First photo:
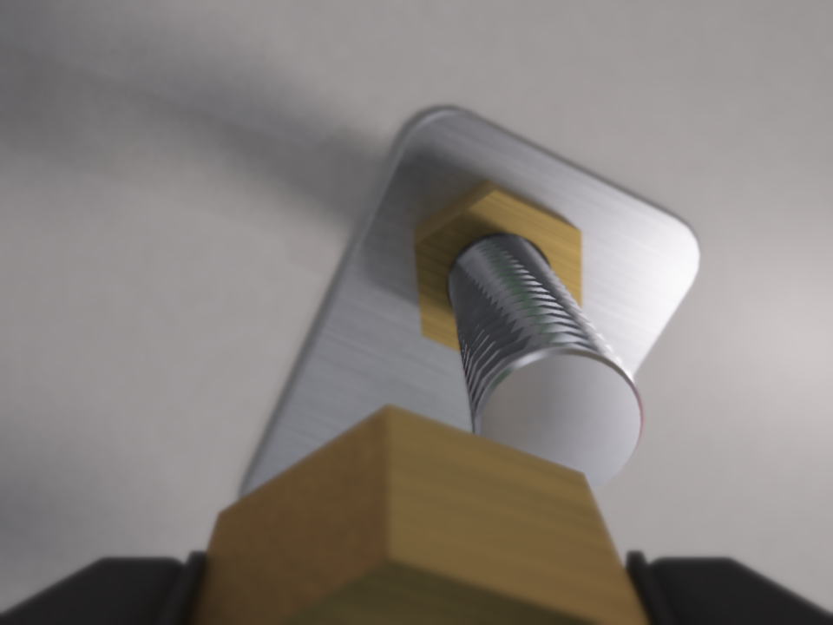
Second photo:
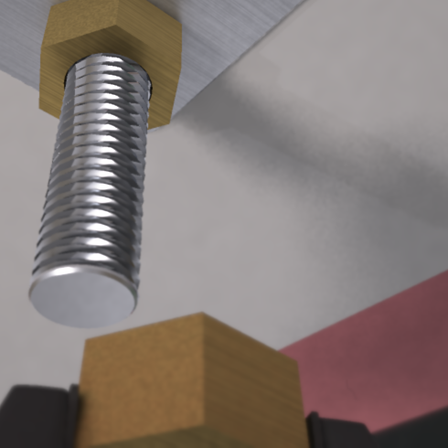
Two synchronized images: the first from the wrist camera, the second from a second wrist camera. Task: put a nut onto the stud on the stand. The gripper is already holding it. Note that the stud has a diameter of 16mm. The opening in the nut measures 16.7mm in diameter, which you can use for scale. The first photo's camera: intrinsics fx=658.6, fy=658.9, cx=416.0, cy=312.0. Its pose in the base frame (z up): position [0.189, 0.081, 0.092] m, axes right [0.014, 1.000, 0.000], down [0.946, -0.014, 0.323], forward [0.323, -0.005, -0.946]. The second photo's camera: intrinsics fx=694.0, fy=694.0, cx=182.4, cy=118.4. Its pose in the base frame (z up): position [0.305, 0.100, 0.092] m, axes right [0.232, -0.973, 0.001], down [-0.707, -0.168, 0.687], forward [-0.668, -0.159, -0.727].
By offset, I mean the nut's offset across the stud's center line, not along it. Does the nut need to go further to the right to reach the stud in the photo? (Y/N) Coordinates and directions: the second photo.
N
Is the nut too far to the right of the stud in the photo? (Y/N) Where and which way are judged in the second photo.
Y
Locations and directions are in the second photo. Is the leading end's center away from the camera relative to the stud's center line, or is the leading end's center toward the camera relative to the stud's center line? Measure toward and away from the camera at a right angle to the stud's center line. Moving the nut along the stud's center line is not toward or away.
toward
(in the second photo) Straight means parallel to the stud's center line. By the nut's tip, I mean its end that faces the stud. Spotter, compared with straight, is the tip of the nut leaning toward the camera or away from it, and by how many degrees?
Away from the camera, 6.3°
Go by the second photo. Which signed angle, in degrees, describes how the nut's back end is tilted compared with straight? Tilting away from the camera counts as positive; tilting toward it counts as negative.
-6.3°
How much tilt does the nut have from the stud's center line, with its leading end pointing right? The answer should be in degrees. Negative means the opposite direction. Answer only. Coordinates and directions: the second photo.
1.4
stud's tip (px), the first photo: (560, 428)
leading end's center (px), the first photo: (411, 567)
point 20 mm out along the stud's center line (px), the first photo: (626, 587)
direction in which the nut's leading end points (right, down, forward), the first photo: [-0.04, -0.42, 0.91]
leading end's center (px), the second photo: (183, 383)
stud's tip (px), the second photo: (82, 301)
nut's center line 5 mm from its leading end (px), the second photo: (182, 420)
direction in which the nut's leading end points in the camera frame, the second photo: [0.02, -0.60, 0.80]
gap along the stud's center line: 12.5 mm
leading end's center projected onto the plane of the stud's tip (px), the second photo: (183, 296)
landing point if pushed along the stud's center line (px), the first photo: (412, 474)
